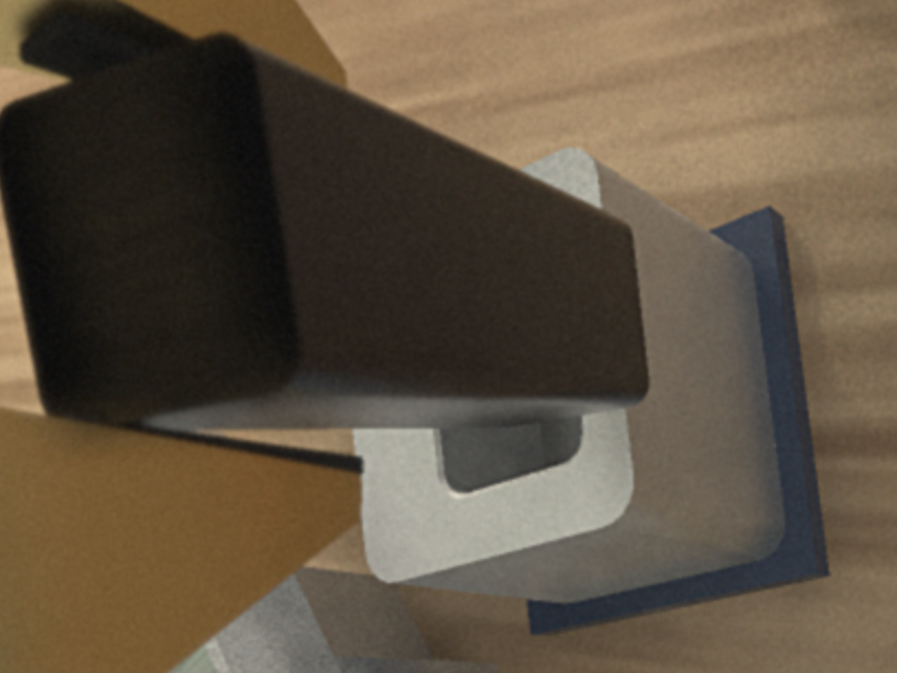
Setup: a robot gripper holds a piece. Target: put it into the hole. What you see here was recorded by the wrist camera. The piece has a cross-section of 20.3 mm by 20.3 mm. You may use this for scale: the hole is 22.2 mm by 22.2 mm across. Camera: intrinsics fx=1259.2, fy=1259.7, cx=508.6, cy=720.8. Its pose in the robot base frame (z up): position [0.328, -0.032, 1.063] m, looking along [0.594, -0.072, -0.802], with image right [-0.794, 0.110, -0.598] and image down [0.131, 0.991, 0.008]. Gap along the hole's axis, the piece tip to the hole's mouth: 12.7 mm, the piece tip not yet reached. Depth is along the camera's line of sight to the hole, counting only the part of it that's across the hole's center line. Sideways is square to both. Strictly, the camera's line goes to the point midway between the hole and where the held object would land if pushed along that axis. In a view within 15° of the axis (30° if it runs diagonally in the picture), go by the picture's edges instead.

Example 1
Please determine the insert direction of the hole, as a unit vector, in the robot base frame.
[0.00, 0.00, -1.00]

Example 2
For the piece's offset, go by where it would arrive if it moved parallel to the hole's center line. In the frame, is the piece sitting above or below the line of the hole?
Above

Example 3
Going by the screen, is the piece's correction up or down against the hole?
The correction is down on the screen.

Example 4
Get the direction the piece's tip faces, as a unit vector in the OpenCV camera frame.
[0.39, -0.21, 0.90]

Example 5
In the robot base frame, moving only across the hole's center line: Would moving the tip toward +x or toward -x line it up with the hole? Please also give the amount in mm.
+x, 17.4 mm

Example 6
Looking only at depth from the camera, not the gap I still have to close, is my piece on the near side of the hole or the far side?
It's on the near side.

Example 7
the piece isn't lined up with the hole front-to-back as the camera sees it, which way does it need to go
back, away from the camera

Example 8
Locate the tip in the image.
x=555, y=325

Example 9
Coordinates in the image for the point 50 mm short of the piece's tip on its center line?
x=322, y=280

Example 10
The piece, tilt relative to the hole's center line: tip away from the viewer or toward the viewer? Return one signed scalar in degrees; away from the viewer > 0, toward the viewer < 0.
17

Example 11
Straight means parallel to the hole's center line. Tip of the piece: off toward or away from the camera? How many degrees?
Away, 17°

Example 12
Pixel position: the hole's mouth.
x=501, y=394

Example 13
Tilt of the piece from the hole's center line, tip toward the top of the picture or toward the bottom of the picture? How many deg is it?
up, 5°

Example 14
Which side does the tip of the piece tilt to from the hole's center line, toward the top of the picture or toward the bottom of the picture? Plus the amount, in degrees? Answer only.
up, 5°

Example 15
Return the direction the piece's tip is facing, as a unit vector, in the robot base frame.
[0.20, -0.23, -0.95]

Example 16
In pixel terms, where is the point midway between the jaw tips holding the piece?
x=338, y=307

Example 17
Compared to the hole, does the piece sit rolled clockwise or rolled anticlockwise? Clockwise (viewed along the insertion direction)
clockwise

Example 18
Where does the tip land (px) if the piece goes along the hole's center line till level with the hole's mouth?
x=615, y=351
